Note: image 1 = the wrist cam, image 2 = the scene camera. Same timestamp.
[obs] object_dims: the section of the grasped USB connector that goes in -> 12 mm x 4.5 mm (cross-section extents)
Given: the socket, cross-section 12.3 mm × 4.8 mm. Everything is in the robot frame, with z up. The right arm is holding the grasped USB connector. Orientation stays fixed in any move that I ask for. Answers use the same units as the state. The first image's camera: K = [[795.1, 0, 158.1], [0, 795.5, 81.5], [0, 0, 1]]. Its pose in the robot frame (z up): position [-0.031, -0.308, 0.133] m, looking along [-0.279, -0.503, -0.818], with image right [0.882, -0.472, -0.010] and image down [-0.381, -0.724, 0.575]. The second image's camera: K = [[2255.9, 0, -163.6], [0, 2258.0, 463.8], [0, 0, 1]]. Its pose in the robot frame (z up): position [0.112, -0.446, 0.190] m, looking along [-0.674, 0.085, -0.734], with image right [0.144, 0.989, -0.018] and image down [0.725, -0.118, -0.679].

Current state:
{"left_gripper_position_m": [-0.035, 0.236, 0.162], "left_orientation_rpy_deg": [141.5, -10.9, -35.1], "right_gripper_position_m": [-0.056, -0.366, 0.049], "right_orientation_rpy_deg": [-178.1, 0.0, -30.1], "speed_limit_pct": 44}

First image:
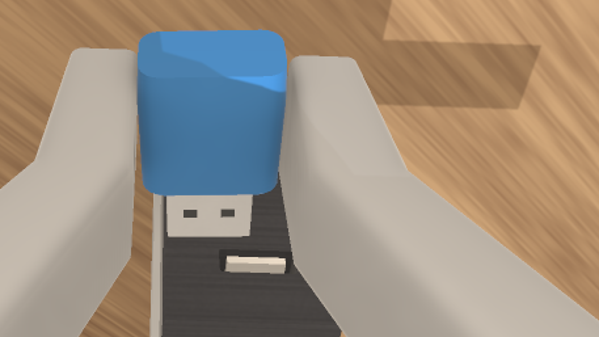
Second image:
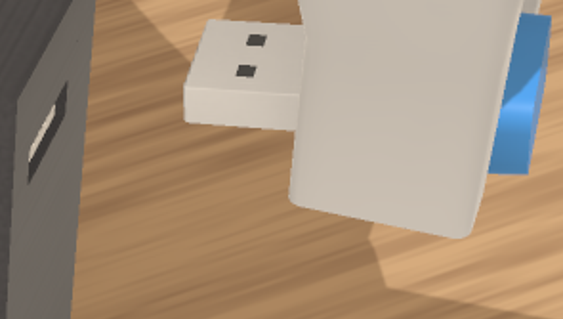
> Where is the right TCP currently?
[-0.056, -0.366, 0.049]
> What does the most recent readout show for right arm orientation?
[-178.1, 0.0, -30.1]
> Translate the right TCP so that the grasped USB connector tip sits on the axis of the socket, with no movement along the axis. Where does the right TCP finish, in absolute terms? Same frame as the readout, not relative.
[-0.048, -0.371, 0.044]
